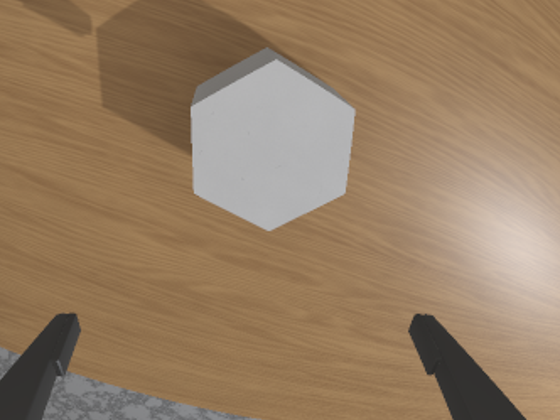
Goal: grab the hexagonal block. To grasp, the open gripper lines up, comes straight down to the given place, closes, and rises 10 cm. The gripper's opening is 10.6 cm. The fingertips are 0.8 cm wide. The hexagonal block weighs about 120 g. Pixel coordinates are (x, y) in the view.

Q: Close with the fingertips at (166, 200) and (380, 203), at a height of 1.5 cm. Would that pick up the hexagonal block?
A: No.
